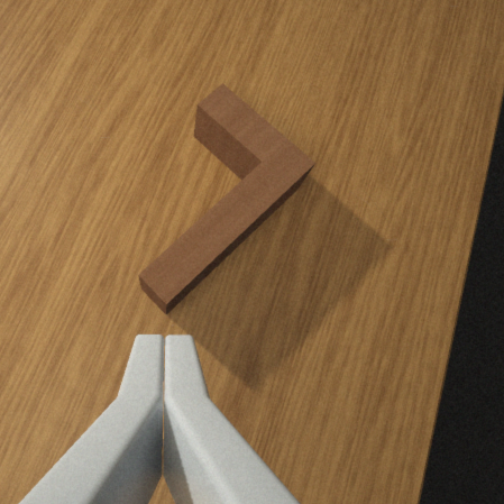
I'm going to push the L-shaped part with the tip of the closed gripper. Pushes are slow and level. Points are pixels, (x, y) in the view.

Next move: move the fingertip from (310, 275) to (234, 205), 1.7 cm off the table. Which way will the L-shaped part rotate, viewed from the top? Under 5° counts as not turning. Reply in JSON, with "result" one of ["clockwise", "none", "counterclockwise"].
{"result": "none"}
